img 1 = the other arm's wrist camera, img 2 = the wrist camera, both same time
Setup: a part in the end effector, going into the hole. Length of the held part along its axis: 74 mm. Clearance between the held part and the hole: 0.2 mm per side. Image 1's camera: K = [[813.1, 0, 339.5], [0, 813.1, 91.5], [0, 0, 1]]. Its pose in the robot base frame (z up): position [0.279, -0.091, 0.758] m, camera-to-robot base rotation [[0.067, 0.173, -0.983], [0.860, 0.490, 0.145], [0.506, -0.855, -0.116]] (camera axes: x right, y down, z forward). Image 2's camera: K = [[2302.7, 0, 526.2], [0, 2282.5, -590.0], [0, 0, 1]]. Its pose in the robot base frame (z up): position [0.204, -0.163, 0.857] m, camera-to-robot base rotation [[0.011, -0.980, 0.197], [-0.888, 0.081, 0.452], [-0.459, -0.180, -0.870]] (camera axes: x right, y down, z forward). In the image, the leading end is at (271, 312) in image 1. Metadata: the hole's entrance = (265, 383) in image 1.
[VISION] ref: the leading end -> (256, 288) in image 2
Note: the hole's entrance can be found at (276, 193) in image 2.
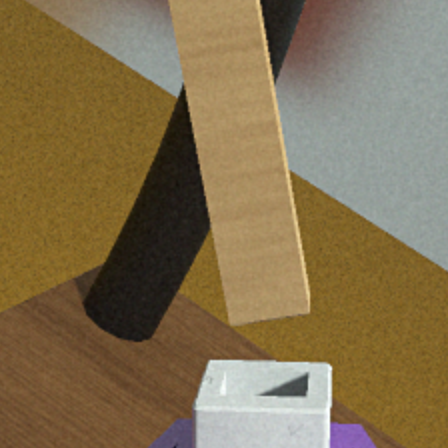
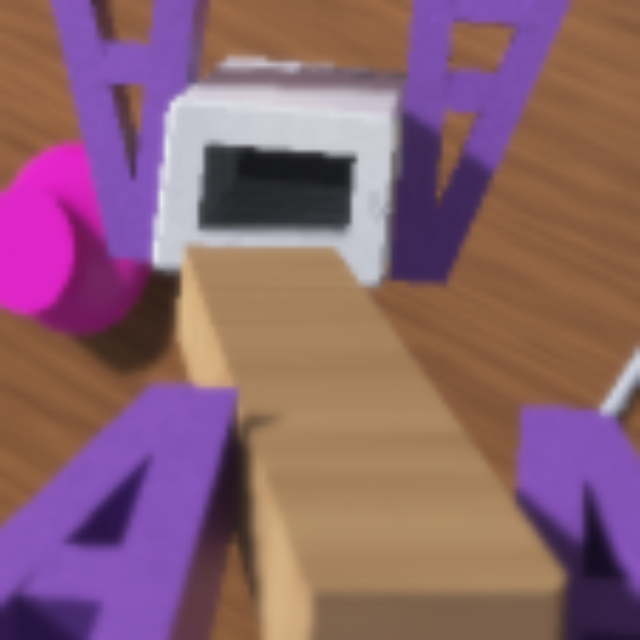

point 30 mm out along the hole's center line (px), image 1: (269, 160)
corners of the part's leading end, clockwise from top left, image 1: (237, 310), (307, 299), (307, 314), (233, 326)
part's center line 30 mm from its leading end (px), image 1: (232, 97)
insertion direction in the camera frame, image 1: [-0.03, 0.98, 0.17]
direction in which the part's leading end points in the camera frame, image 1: [0.15, 0.97, 0.16]
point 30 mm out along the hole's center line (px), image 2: (235, 261)
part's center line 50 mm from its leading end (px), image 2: (352, 490)
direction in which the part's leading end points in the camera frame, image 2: [-0.21, 0.17, 0.96]
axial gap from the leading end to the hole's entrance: 7.3 mm
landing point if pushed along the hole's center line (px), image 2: (265, 270)
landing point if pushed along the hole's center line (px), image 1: (270, 362)
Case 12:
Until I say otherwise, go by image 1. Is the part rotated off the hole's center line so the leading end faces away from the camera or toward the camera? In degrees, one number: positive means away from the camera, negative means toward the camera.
-1
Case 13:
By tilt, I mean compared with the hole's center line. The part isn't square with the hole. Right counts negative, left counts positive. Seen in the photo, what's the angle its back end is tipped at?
11°
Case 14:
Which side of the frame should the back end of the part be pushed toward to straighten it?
Right
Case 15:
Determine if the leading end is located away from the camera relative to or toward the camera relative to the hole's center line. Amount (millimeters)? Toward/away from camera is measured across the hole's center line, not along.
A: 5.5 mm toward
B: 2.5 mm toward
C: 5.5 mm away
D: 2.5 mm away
C
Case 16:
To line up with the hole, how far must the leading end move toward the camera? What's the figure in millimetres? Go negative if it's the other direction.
5.5
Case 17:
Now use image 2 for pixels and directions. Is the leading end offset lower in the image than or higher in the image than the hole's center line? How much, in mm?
lower, 5.5 mm
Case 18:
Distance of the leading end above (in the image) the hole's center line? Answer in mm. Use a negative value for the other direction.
-5.5
